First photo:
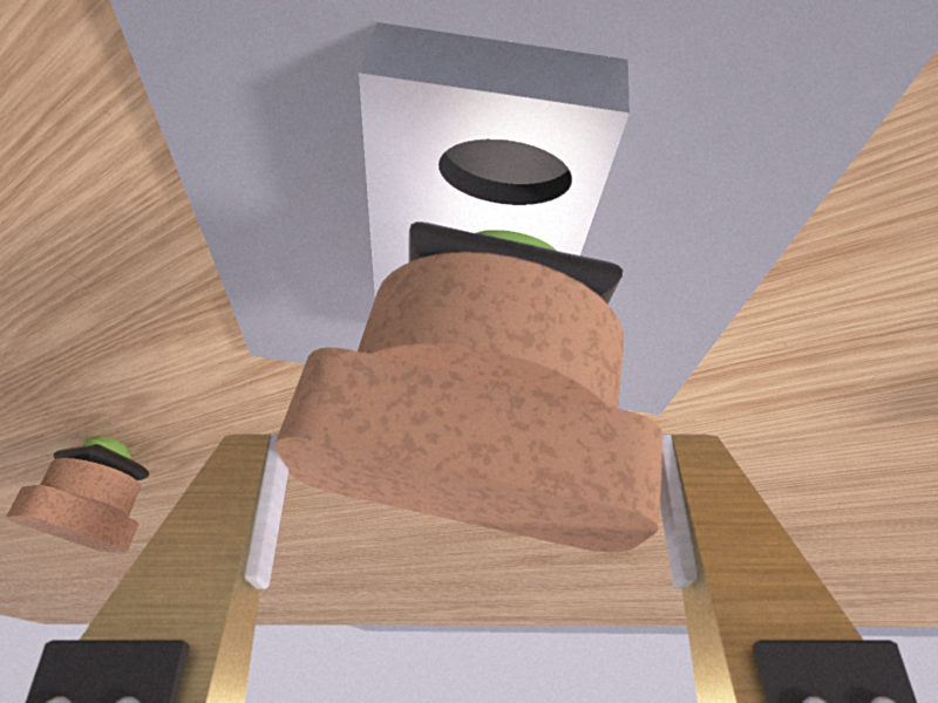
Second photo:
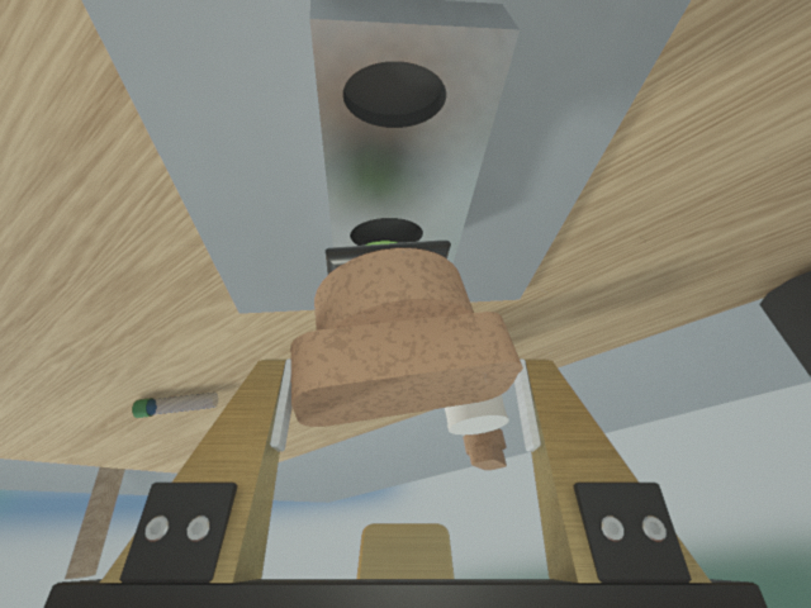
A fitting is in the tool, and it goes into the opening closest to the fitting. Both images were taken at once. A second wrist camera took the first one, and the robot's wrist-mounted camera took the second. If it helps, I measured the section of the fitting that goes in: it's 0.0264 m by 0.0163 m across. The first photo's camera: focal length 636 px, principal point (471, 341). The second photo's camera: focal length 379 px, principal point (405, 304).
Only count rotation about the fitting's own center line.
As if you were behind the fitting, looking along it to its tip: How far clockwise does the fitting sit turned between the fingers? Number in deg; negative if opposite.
6
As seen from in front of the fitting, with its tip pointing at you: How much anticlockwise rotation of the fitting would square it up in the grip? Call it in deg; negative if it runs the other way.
-6
